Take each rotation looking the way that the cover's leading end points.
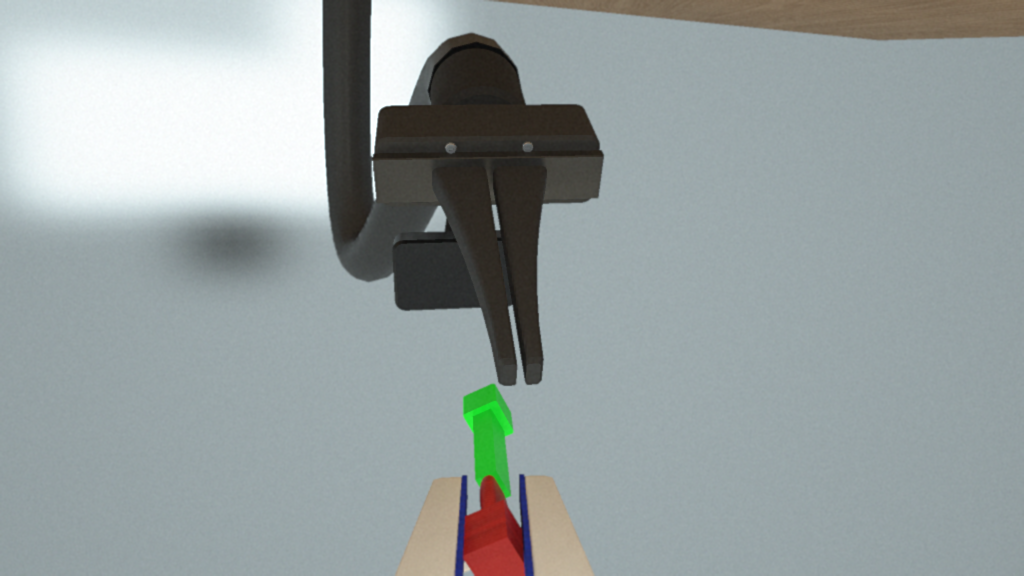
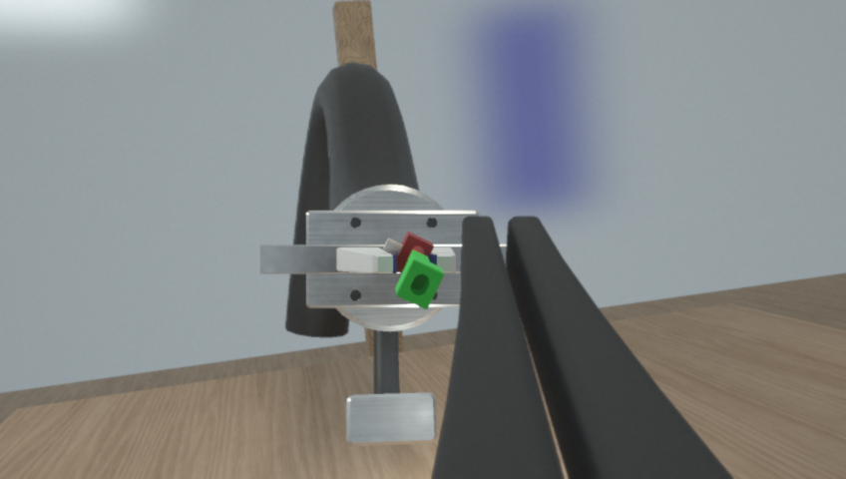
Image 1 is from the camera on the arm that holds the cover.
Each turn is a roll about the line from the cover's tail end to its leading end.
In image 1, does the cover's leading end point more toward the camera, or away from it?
away

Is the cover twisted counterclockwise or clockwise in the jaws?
counterclockwise
